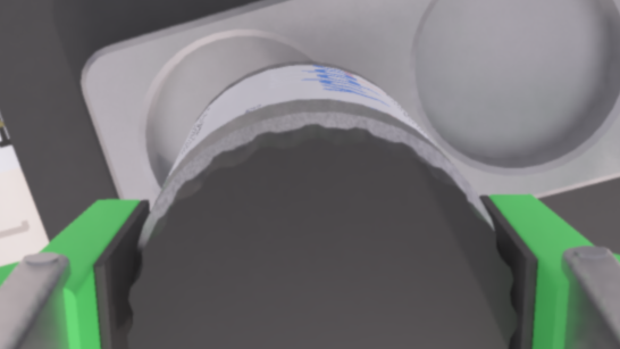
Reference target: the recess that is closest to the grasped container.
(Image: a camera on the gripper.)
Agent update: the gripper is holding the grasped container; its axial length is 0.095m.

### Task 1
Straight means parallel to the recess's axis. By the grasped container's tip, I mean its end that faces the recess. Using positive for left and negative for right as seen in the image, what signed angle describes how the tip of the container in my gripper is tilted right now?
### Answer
2.4°

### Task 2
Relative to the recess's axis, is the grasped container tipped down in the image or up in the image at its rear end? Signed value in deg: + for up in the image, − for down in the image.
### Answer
0.2

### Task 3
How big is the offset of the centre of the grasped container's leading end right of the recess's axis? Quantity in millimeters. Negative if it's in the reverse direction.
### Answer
17.8

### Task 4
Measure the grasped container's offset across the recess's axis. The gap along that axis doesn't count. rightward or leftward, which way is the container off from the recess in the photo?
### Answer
rightward

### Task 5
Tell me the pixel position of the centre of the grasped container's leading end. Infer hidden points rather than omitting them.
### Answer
[302, 184]

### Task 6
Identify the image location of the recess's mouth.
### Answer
[247, 141]

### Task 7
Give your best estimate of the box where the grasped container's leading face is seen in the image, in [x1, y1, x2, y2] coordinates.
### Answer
[188, 69, 415, 290]

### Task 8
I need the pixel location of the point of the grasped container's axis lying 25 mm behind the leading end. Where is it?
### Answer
[306, 210]

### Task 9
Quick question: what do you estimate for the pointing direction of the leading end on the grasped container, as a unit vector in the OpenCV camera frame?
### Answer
[-0.03, -0.30, 0.95]

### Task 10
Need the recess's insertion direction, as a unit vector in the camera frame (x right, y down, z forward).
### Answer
[0.02, -0.30, 0.95]

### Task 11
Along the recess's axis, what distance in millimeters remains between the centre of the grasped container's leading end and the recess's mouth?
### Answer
Hard to tell from nearly end-on: roughly 31 to 60 mm. A side view would settle it.

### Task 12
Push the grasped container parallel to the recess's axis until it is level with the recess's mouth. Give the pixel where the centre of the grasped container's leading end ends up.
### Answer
[304, 142]
